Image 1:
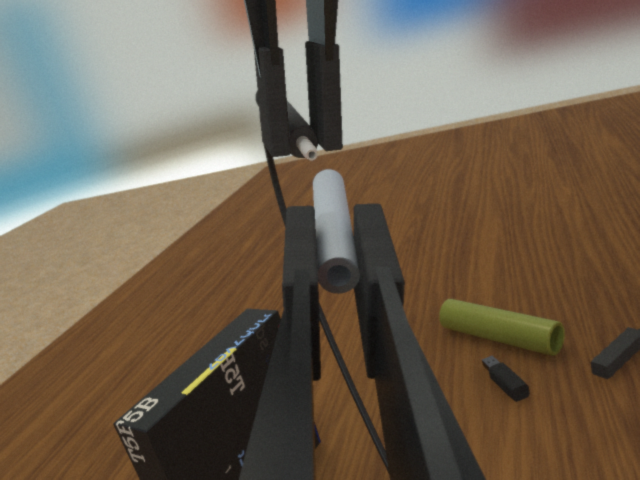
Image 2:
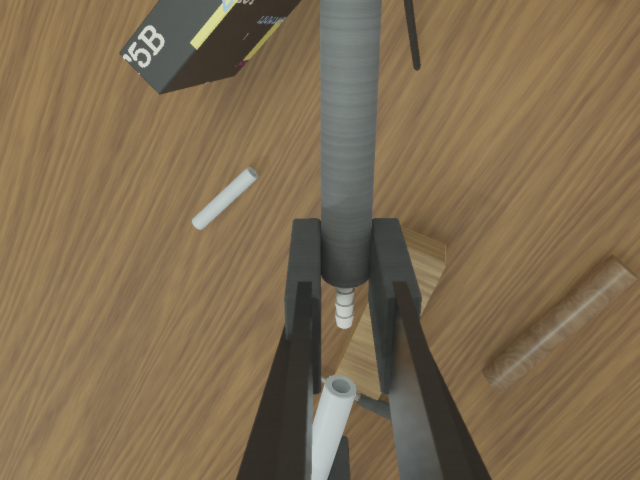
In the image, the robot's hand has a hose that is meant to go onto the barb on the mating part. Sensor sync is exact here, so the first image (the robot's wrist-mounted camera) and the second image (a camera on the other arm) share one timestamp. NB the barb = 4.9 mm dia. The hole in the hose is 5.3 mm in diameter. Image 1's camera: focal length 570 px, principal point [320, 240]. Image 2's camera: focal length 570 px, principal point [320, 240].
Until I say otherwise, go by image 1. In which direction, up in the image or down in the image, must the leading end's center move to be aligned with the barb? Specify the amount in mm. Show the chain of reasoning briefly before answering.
Leading end at [328, 183], barb at [311, 154]
Gap along the axis ≈ 23.2 mm
Pushed straight on, it lands at [310, 160]
Its miss has a component of 5.2 px down in the image
Scale that way ≈ 2.89 px/mm
Offset = 5.2 / 2.89 = 1.8 mm
Final answer: Up, 1.8 mm
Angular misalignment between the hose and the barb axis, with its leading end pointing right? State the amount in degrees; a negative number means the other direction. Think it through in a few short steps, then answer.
Leading end at [328, 183]
50 mm back along its center line: [337, 268]
If it were straight, that would be at [384, 260]
The difference has a component of 45.7 px left
At about 4.35 px/mm, that's 45.7 / 4.35 = 10.5 mm
Its back end leans asin(10.5 / 50) = 12° that way, so its leading end points right
Final answer: 12
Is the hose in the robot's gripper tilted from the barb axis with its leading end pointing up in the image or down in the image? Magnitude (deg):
Up, 1°
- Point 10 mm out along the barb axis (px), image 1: [319, 164]
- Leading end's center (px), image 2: [341, 386]
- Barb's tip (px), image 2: [344, 323]
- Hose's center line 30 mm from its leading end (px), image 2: [319, 456]
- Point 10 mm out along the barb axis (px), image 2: [343, 353]
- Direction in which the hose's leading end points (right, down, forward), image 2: [0.21, -0.84, -0.50]
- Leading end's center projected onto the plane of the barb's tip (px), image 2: [342, 319]
